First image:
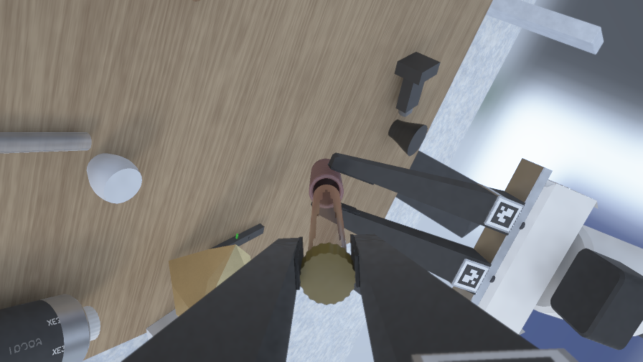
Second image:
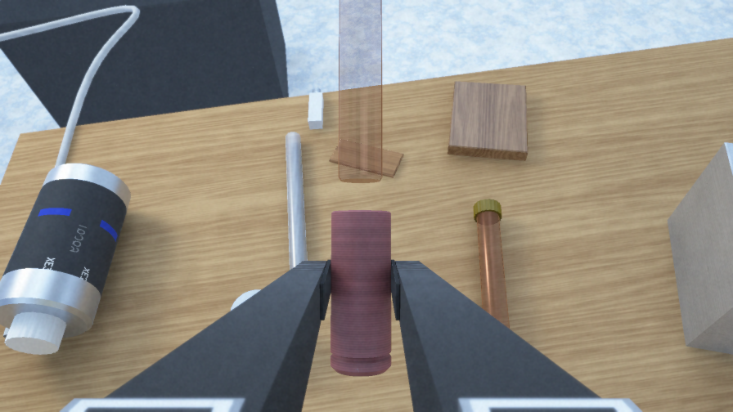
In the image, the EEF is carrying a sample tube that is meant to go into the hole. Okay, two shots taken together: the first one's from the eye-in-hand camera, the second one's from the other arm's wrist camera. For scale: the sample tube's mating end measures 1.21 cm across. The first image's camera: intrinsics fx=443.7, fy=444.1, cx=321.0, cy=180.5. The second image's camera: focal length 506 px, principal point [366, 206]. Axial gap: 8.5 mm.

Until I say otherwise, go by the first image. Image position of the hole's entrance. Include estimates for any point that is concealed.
[326, 191]
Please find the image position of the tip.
[326, 197]
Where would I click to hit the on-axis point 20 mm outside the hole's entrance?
[326, 203]
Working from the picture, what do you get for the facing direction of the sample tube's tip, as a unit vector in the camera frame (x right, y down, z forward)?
[0.01, -0.23, 0.97]
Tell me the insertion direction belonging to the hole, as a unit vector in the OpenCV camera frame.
[0.00, -0.23, 0.97]
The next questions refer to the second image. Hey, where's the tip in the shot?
[360, 180]
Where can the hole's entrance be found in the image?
[361, 211]
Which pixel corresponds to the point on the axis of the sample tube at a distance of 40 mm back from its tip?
[360, 38]
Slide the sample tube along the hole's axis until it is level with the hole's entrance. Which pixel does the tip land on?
[360, 211]
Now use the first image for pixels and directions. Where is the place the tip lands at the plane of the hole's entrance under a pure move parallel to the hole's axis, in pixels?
[326, 192]
